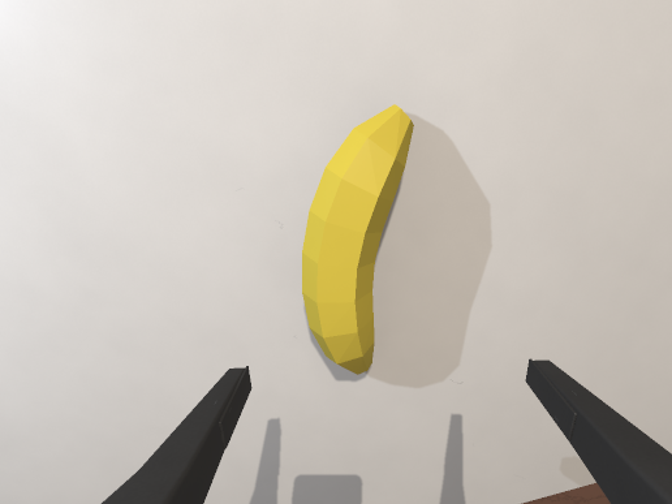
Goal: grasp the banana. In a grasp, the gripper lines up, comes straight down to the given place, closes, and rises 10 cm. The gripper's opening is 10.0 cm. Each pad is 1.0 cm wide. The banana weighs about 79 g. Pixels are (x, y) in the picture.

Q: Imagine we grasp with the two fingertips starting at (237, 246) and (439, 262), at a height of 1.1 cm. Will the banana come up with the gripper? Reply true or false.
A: true
